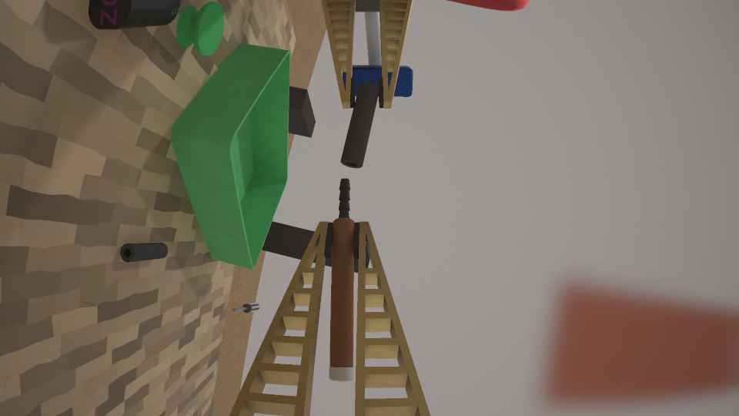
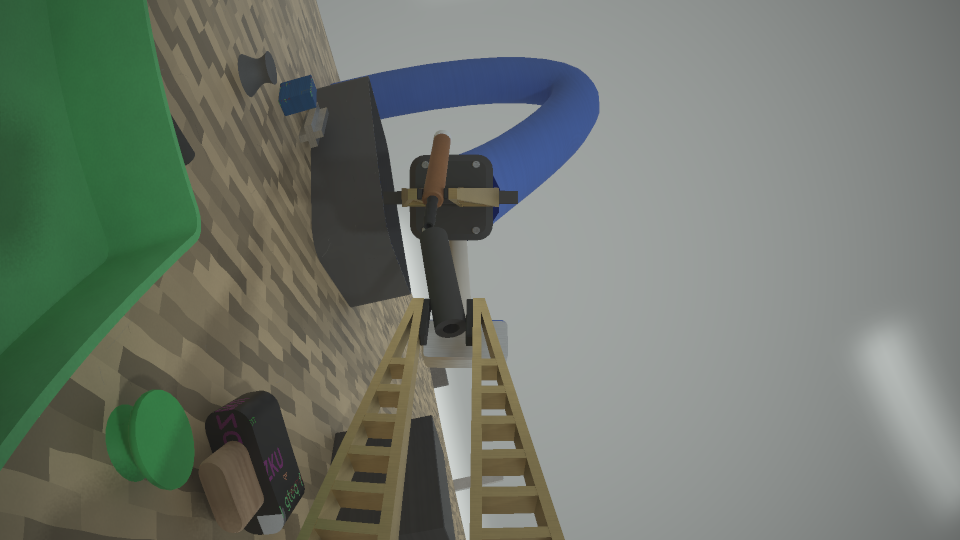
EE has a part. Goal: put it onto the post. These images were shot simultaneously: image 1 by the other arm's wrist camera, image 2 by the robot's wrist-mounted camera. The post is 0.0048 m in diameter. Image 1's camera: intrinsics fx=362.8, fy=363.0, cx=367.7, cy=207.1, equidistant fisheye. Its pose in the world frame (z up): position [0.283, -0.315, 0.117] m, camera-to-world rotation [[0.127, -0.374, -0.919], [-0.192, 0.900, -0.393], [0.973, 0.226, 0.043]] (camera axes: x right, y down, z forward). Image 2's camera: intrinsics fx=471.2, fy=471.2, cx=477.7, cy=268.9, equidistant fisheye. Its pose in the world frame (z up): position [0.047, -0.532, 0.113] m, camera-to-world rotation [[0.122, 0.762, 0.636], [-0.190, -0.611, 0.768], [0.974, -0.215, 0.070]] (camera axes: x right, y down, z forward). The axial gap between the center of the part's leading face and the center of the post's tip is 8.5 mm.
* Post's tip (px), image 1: (345, 180)
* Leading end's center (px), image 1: (351, 164)
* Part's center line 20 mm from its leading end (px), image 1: (360, 124)
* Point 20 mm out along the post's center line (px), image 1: (346, 140)
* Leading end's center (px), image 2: (433, 236)
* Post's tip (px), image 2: (428, 226)
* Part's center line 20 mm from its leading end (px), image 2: (441, 278)
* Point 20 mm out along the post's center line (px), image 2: (423, 259)
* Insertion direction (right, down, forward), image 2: [0.00, -0.64, 0.77]
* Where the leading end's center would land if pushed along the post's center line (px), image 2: (435, 223)
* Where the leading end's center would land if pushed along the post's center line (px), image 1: (351, 181)
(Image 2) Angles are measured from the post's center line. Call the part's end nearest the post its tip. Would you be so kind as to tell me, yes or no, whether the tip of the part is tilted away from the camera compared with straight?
No
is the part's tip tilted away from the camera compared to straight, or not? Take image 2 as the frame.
no
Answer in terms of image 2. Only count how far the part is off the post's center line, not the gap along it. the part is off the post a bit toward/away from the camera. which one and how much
toward, 1.7 mm
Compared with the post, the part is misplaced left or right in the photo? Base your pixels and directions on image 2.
Right
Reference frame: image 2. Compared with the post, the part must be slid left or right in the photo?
Left
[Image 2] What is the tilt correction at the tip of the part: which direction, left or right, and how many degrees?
Right, 13°
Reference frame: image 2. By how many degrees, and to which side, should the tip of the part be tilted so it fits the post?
13° to the right
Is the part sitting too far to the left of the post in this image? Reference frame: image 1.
No
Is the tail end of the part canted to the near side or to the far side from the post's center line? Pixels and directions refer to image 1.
Near side
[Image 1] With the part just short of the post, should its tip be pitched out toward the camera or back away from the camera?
Out toward the camera
